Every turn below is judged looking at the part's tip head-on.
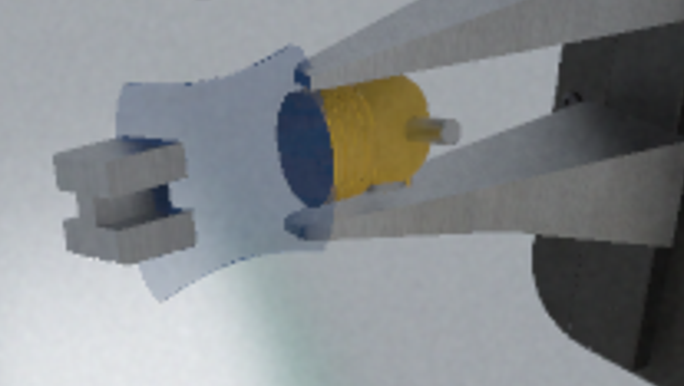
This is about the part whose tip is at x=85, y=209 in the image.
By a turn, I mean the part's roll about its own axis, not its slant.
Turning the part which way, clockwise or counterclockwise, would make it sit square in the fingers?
Clockwise
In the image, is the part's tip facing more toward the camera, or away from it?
Toward
